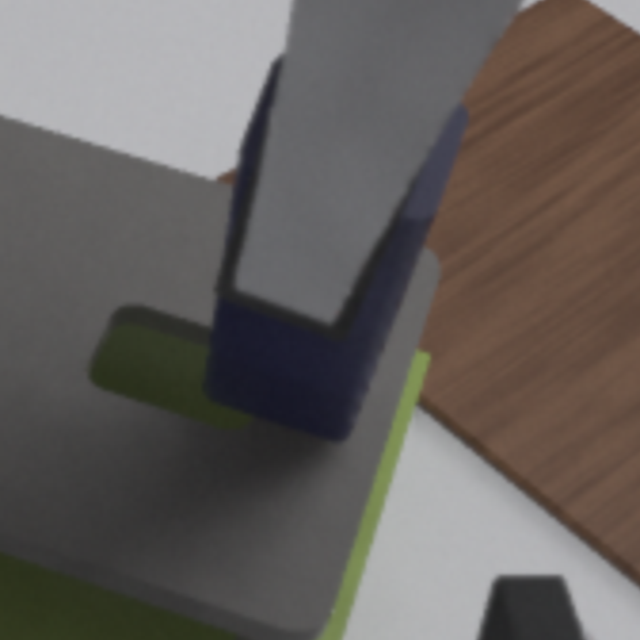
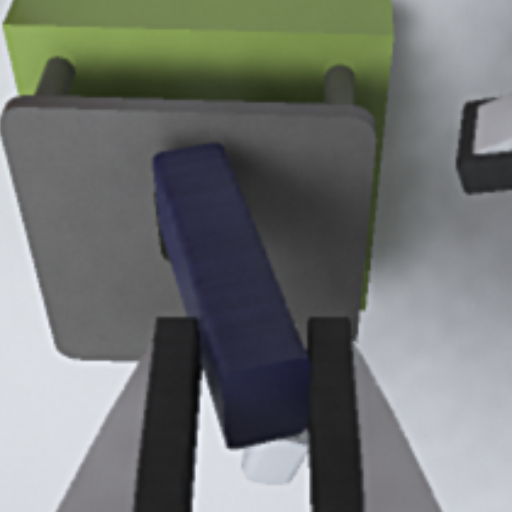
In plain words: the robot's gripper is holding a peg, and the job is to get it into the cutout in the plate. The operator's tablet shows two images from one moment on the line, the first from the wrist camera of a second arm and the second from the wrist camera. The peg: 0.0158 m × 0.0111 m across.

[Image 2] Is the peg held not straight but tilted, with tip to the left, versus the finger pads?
yes
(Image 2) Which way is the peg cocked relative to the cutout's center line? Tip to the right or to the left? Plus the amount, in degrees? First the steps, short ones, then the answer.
Tip at (191, 188)
30 mm back along its center line: (239, 327)
If it were straight, that would be at (166, 335)
The difference has a component of 71.2 px to the right
At about 7.51 px/mm, that's 71.2 / 7.51 = 9.5 mm
Its back end leans asin(9.5 / 30) = 18° that way, so its tip points to the left
So: left, 18 deg
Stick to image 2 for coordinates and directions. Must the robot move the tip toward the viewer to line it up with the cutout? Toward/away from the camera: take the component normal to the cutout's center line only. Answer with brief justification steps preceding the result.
Image 2: tip at (191, 188), cutout at (197, 226)
Image 1: tip at (288, 374), cutout at (180, 365)
Let g be the gap along the axis, d the offset away from image 2's camera, and s the offset to the right in image 2
s ≈ -2.0 mm
In image 2 it looks -5.5 mm out along the axis: 0.68 g + 0.73 d + 0.01 s = -5.5
In image 1 it looks 10.9 mm across the axis (right is positive): -0.95 d - 0.32 s = 10.9
Solving: g = 3.5 mm, d = -10.8 mm
So: no
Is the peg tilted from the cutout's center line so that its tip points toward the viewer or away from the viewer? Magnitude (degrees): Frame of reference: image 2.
away, 4 deg
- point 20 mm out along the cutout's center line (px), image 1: (212, 220)
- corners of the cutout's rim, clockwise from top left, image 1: (119, 297), (280, 349), (245, 436), (78, 382)
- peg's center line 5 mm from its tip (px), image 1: (294, 353)
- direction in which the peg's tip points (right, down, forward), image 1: [0.04, 0.31, 0.95]
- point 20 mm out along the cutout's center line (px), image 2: (183, 315)
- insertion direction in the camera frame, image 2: [0.05, -0.74, 0.67]
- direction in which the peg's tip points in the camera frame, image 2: [-0.27, -0.70, 0.66]
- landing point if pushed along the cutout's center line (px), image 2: (193, 173)
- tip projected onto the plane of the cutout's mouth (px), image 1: (281, 398)
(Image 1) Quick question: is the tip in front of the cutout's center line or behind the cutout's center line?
in front
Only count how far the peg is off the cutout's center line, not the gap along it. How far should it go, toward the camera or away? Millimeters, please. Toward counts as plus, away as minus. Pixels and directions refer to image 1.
-1.1 mm
